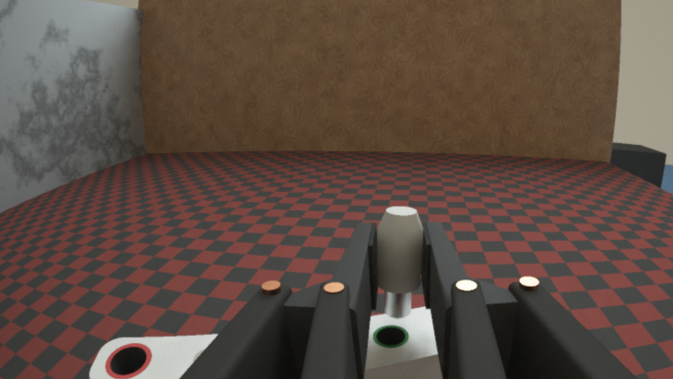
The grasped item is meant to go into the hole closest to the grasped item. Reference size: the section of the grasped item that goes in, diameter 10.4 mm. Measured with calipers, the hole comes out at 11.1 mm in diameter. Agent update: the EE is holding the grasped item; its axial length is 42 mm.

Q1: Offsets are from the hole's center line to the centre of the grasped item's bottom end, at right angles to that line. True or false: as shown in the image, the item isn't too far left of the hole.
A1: True

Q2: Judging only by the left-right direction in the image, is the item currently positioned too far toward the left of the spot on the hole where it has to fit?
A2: No

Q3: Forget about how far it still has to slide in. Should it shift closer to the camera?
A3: Yes

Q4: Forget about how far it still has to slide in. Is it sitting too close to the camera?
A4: No

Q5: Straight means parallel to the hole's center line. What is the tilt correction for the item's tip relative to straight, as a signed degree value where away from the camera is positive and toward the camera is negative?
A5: +3°

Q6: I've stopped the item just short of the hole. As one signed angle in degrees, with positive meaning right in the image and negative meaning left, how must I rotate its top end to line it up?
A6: -2°
